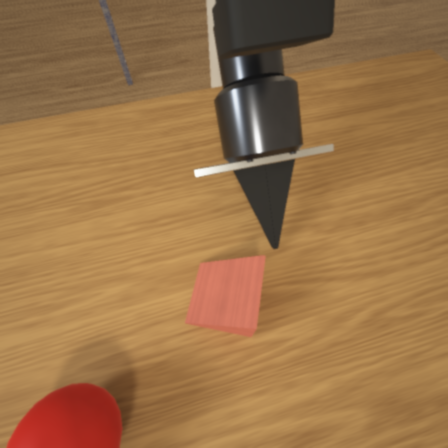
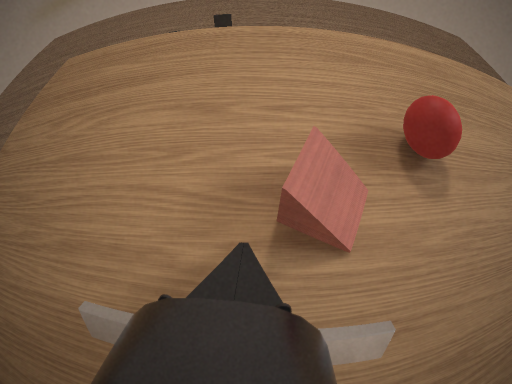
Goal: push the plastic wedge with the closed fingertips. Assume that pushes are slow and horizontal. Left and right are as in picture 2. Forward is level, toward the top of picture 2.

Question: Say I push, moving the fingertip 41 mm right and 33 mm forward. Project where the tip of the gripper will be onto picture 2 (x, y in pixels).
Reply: (304, 197)

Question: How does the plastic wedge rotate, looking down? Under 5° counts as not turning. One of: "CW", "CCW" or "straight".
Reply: CW
